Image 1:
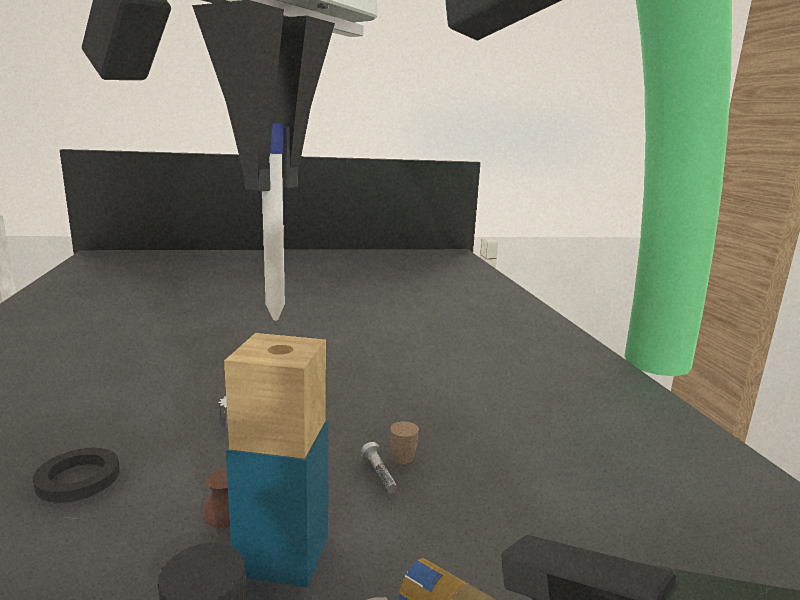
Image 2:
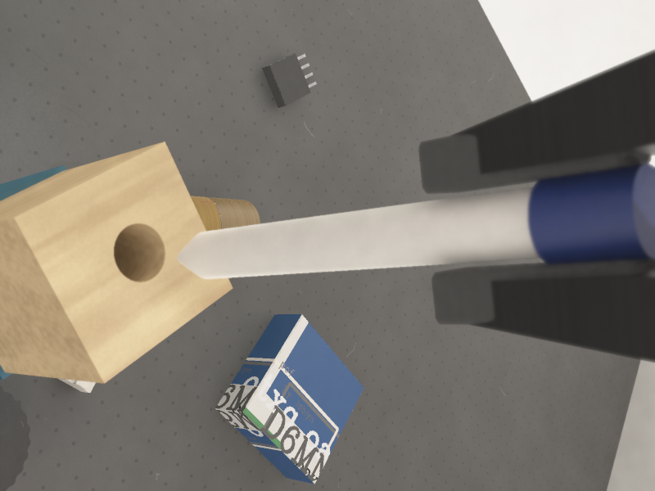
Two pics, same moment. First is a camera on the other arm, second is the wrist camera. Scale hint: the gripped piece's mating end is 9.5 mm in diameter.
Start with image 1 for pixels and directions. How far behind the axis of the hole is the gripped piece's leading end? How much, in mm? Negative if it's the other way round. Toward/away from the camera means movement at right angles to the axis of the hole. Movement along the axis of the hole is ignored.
-0.8

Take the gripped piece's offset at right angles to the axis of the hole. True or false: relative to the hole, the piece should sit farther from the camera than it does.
True

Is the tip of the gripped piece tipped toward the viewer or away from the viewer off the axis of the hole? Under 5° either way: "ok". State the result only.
ok

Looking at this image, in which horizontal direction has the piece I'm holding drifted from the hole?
To the left.
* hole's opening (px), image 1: [280, 349]
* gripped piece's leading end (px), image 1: [275, 319]
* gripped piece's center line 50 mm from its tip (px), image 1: [273, 221]
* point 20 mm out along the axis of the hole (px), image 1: [279, 313]
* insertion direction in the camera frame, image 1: [-0.04, 0.95, 0.30]
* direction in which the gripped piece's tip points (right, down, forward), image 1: [-0.04, 0.95, 0.30]
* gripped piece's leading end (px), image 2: [182, 257]
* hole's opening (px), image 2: [140, 252]
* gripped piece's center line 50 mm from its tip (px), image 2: [364, 239]
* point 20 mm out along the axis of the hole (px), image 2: [193, 246]
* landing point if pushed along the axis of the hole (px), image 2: [137, 262]
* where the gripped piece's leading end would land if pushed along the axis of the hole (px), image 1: [276, 350]
